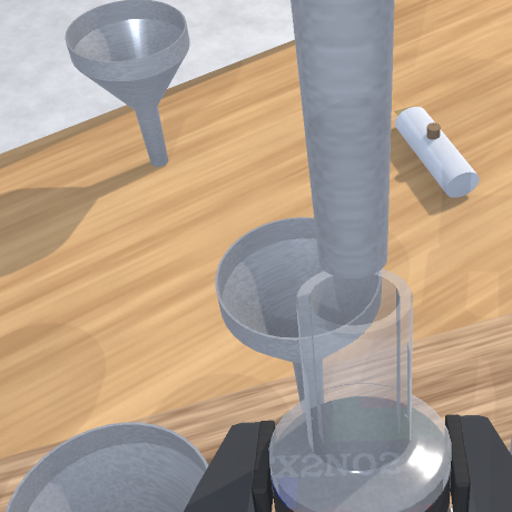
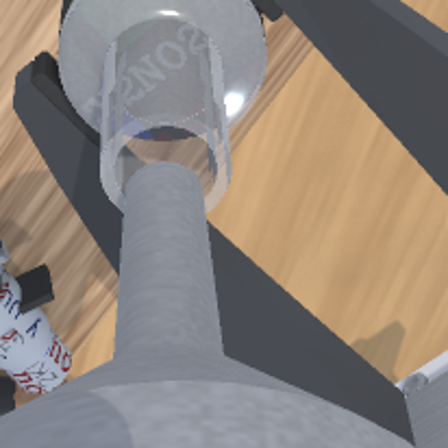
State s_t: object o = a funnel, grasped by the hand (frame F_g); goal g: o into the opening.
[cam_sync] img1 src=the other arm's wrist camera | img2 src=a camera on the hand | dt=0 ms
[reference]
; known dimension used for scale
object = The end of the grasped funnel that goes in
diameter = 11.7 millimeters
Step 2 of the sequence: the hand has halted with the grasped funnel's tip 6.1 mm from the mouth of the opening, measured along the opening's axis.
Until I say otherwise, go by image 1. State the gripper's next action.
It's lined up and straight, so guide it straight in.
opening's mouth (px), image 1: (354, 297)
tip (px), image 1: (353, 258)
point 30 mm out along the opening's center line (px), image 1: (346, 92)
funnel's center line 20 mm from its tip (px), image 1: (347, 121)
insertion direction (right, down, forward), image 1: [0.02, 0.83, 0.55]
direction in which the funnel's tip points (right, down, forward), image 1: [0.02, 0.83, 0.55]
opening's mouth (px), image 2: (165, 170)
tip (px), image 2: (164, 194)
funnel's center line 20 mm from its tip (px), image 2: (166, 292)
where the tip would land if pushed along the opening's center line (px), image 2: (163, 168)
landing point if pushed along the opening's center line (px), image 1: (354, 295)
